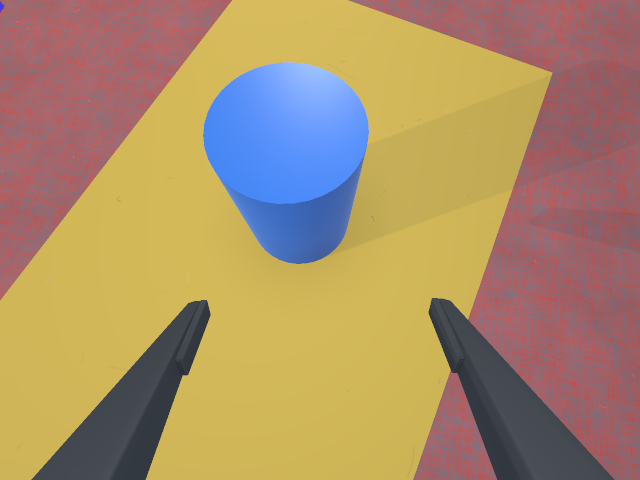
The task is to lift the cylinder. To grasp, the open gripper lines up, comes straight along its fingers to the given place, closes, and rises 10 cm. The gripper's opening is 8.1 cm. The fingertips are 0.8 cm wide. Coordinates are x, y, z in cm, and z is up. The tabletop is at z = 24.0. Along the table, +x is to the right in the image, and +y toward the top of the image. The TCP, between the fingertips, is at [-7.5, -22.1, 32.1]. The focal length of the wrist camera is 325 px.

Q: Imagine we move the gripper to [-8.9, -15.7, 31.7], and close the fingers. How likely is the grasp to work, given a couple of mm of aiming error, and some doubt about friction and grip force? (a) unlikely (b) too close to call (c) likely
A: c

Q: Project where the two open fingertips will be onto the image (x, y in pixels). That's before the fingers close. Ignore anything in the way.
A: [196, 159] and [380, 158]

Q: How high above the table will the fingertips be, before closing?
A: 7.7 cm
